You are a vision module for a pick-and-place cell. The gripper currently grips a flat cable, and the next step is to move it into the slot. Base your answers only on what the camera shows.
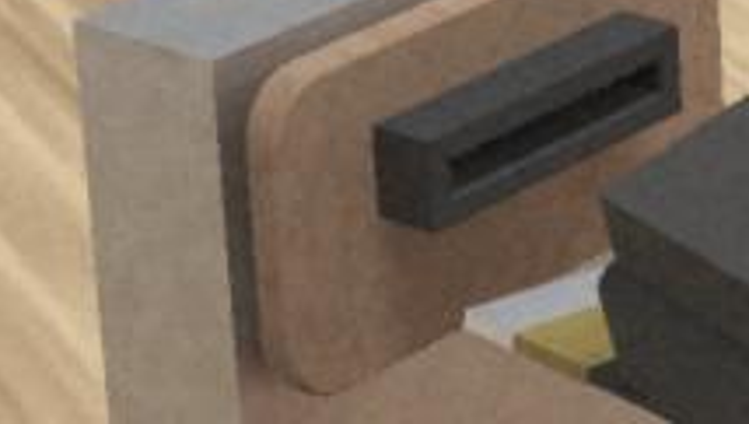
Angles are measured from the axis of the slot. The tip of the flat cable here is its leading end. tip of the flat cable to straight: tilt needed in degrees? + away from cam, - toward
+5°
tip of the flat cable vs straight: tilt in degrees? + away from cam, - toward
-5°
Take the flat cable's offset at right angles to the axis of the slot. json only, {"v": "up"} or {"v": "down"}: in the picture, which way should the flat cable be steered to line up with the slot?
{"v": "up"}
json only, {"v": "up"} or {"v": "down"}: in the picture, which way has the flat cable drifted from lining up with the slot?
{"v": "down"}
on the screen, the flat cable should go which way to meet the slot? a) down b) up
b
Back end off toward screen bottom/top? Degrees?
Toward screen bottom, 5°
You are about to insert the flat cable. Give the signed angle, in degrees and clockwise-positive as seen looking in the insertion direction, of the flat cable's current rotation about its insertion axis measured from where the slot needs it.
+10°
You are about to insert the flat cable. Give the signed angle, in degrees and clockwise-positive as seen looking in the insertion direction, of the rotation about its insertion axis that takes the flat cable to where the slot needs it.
-10°
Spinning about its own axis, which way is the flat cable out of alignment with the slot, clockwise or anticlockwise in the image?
It's out clockwise.
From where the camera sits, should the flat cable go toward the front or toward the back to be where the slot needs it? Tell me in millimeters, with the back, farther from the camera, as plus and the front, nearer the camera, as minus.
+1.2 mm
